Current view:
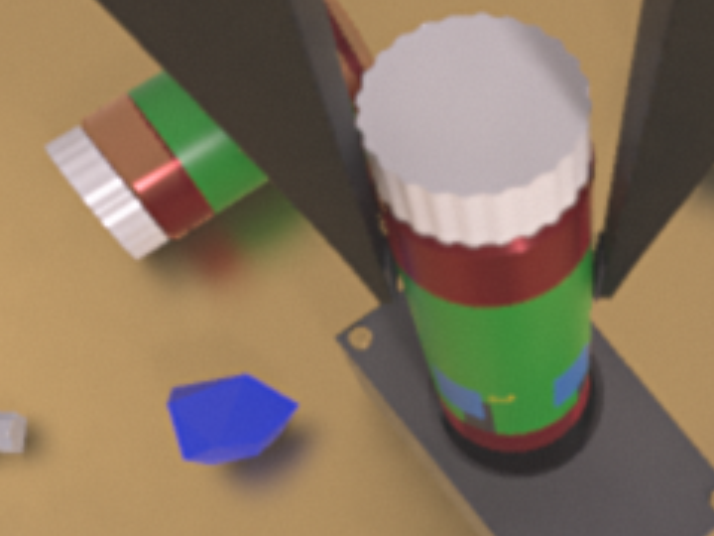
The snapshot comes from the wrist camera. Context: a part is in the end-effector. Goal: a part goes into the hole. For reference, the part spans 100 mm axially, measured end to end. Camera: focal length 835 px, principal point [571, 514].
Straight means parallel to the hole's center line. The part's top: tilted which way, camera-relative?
Away from the camera.
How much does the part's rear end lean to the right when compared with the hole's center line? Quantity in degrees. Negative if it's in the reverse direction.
-5
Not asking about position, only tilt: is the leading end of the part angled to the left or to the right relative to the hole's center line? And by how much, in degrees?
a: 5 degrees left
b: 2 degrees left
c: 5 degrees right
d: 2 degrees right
c
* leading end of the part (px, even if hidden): [514, 386]
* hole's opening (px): [516, 392]
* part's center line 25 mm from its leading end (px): [507, 338]
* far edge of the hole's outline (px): [520, 315]
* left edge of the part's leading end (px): [447, 385]
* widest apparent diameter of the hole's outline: 163 px
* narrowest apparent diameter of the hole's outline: 155 px
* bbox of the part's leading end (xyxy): [447, 328, 581, 447]
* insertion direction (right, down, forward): [-0.08, 0.16, 0.98]
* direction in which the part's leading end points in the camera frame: [0.00, 0.33, 0.94]
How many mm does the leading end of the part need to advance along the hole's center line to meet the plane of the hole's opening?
Unclear from this far: about 0 to 16 mm. A closer look would help.
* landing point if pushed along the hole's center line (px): [514, 392]
